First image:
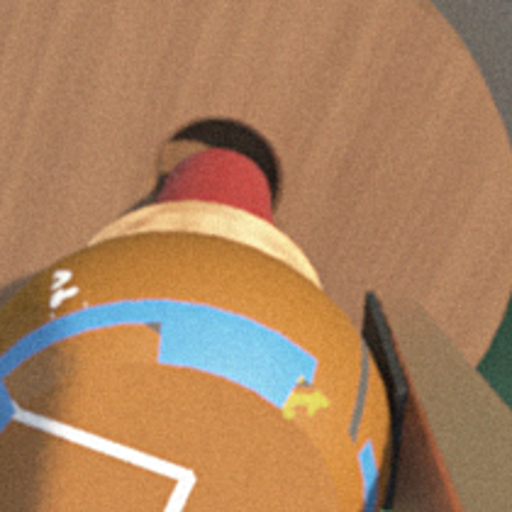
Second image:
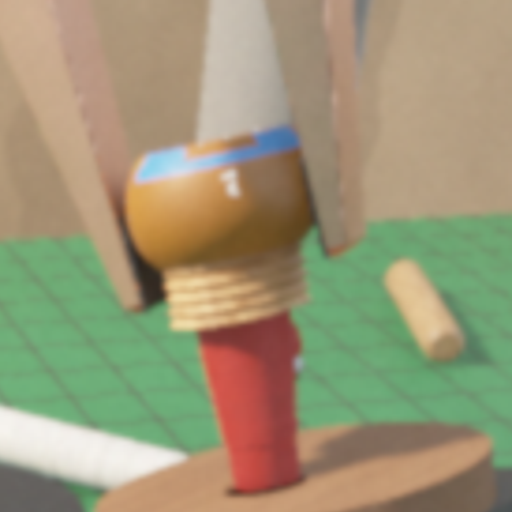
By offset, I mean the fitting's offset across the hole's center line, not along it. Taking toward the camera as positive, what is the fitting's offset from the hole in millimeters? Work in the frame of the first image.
-2 mm
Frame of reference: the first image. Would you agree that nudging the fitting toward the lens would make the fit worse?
No
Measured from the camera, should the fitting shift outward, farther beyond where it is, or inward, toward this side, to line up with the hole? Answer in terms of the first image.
Inward
